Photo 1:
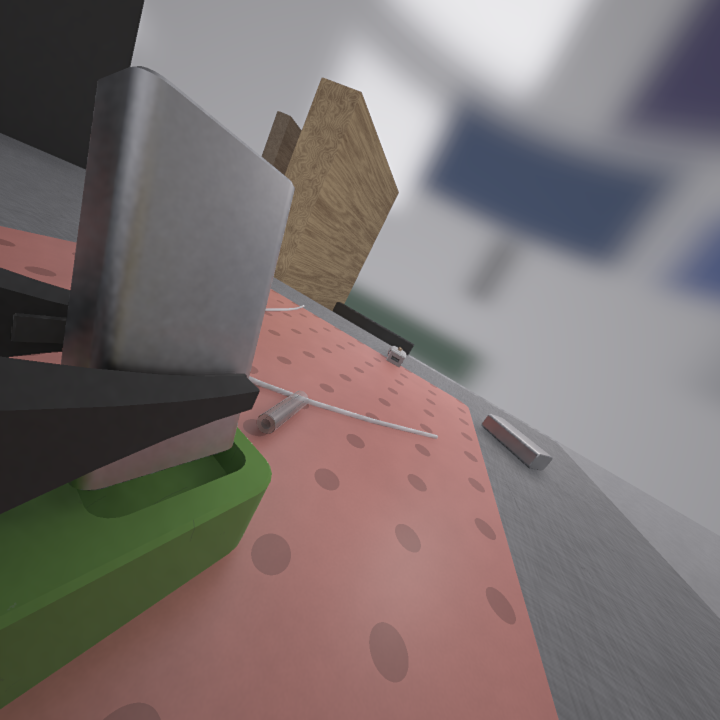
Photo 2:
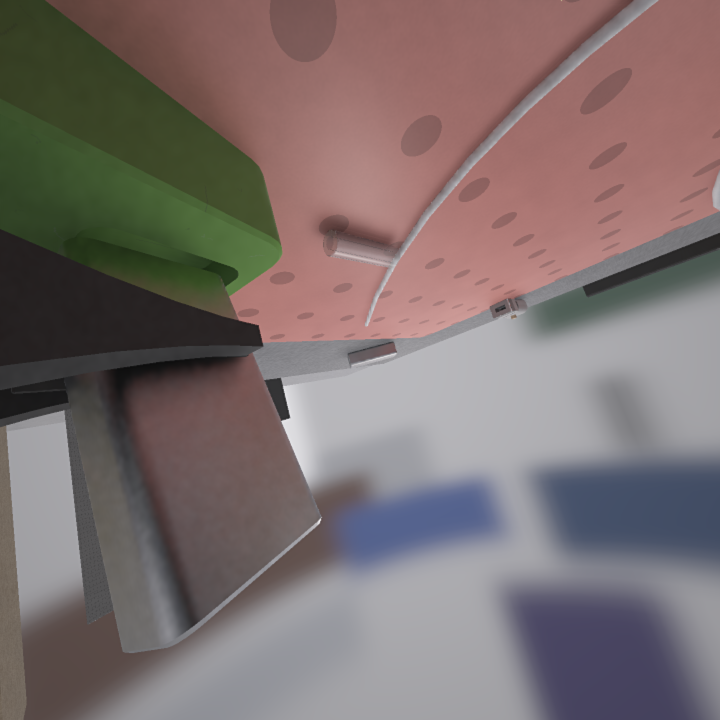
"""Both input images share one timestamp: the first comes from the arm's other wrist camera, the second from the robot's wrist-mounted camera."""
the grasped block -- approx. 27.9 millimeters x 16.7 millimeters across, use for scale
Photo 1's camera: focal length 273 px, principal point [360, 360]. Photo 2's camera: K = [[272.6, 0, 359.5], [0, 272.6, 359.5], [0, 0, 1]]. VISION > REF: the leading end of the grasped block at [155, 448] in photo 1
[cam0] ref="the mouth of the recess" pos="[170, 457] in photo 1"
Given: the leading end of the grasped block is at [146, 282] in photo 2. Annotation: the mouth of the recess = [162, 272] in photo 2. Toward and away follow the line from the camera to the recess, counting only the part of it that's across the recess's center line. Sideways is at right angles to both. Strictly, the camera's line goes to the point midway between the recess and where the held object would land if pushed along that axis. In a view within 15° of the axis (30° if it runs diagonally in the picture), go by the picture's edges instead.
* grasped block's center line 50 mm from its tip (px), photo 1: [203, 201]
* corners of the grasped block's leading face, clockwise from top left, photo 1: [50, 448], [198, 420], [233, 448], [80, 495]
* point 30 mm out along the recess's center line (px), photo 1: [213, 341]
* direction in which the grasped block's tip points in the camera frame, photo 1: [-0.29, 0.95, 0.15]
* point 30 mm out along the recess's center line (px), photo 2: [185, 398]
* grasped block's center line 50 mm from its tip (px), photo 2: [222, 512]
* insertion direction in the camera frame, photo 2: [-0.27, -0.95, 0.15]
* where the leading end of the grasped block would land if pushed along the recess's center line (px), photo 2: [143, 266]
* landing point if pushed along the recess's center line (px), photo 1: [150, 461]
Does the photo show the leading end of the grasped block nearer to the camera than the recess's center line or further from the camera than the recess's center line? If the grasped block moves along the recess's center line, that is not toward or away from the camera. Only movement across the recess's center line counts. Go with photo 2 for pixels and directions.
nearer
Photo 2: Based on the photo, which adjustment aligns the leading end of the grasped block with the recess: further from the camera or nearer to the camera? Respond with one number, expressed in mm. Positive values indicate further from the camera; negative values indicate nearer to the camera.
2.1
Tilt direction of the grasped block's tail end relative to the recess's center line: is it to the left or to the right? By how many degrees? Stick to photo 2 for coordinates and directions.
right, 6 degrees
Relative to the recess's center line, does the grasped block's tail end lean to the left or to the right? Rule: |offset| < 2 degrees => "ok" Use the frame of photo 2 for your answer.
right
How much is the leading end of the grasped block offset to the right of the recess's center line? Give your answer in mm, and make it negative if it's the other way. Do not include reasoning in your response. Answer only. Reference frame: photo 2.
-3.2
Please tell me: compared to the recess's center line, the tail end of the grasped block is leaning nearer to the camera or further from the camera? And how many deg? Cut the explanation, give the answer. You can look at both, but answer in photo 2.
nearer, 11 degrees
